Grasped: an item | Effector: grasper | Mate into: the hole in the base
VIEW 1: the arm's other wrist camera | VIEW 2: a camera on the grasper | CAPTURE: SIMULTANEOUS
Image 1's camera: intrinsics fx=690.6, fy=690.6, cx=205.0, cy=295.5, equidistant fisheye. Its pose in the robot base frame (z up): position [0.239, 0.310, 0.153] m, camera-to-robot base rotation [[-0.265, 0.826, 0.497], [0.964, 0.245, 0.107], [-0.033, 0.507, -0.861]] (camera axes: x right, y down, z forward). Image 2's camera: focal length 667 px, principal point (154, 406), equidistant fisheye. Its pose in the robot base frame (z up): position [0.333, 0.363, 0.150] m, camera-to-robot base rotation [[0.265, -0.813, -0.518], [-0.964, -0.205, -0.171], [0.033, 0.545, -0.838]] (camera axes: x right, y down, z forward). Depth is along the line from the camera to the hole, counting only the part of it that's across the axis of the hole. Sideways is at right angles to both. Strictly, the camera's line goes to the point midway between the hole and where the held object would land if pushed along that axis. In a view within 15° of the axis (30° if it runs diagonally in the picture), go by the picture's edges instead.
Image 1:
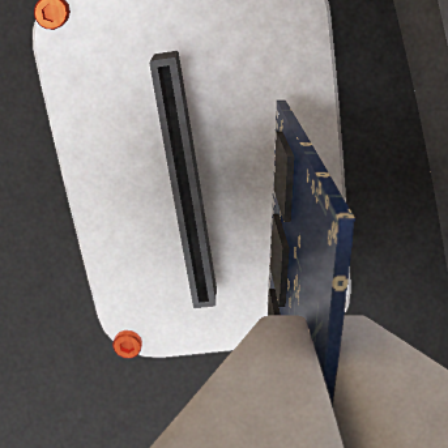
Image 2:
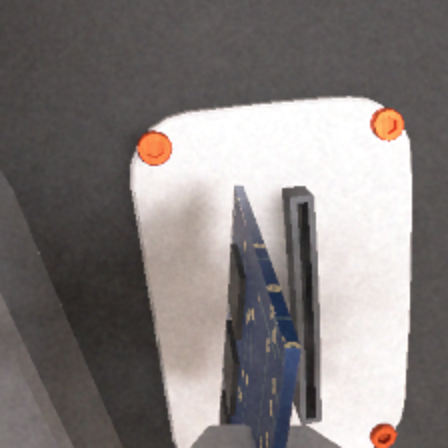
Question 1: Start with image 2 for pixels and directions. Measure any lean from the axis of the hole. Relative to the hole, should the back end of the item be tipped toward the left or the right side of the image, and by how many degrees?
Toward the right side, 4 degrees

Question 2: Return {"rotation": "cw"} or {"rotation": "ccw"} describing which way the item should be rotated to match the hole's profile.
{"rotation": "ccw"}

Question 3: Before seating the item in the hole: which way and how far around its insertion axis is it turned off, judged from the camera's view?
clockwise 9°

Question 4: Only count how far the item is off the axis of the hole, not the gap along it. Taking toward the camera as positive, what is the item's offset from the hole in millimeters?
11.6 mm

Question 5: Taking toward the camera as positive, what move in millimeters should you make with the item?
-11.6 mm
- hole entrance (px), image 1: (184, 191)
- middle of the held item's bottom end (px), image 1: (275, 228)
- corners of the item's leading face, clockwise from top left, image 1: (276, 102), (285, 102), (273, 338), (265, 338)
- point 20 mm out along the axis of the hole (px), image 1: (177, 238)
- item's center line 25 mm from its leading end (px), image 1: (292, 292)
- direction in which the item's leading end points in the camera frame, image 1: [-0.01, -0.47, 0.88]
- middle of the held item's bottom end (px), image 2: (230, 309)
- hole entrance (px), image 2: (308, 319)
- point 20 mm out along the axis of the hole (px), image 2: (335, 369)
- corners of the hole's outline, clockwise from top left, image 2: (296, 203), (308, 202), (315, 418), (306, 419)
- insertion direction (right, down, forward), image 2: [-0.03, -0.54, 0.84]
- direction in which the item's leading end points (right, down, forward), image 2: [0.01, -0.58, 0.81]
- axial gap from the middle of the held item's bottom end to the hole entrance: 5.6 mm
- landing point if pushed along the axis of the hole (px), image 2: (226, 297)
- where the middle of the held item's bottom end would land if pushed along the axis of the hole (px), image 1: (273, 216)

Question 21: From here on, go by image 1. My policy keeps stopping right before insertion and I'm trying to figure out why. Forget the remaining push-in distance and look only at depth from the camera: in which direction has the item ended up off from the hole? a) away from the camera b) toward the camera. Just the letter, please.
a

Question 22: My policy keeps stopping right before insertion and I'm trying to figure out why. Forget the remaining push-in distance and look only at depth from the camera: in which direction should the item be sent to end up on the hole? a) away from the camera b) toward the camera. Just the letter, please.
b

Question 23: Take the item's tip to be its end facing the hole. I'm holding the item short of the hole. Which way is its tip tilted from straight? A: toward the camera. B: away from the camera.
B

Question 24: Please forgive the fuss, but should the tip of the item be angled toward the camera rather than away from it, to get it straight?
Yes
